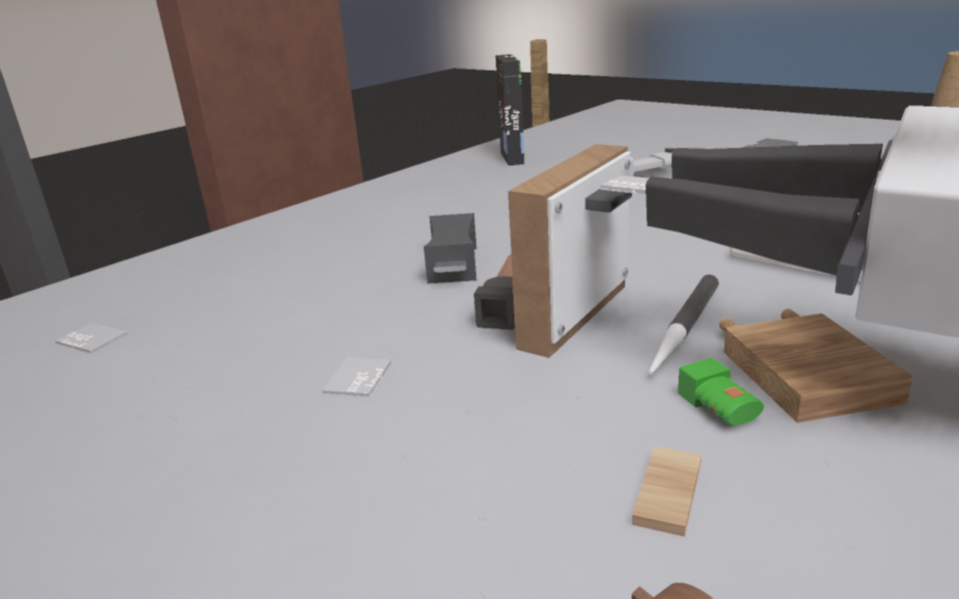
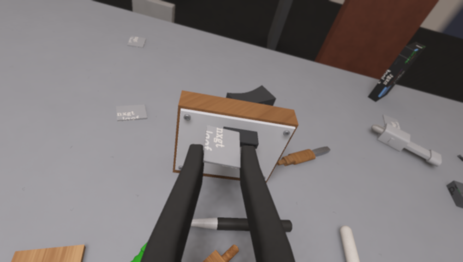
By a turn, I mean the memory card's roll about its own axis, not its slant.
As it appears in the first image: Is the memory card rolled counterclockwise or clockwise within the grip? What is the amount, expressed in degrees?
Clockwise, 14°

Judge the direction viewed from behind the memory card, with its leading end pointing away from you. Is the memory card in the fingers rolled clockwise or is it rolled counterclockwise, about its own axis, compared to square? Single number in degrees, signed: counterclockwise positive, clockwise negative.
-14

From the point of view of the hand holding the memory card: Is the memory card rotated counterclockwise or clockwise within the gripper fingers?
Clockwise
